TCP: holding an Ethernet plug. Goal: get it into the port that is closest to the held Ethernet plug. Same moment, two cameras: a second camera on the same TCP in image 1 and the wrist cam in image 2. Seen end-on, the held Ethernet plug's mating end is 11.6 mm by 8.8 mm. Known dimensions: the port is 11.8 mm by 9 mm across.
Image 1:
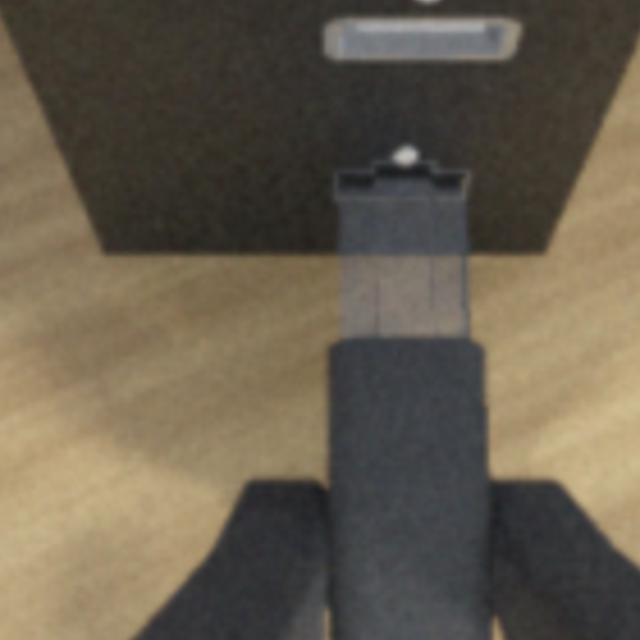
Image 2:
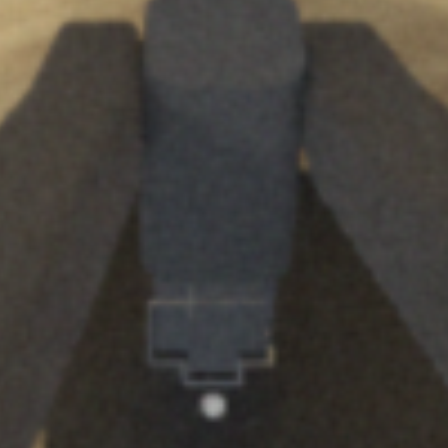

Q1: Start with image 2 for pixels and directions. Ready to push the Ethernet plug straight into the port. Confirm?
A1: Yes. It's lined up and straight, so push it straight in.
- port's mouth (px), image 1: (401, 186)
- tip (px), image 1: (401, 199)
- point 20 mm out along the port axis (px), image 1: (404, 392)
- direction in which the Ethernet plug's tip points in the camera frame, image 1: [0.00, -0.95, 0.33]
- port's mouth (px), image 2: (210, 332)
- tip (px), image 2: (210, 324)
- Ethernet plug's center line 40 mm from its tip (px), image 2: (223, 48)
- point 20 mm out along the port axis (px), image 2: (216, 205)
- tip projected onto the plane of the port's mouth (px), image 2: (210, 332)
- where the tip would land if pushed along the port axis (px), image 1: (401, 186)
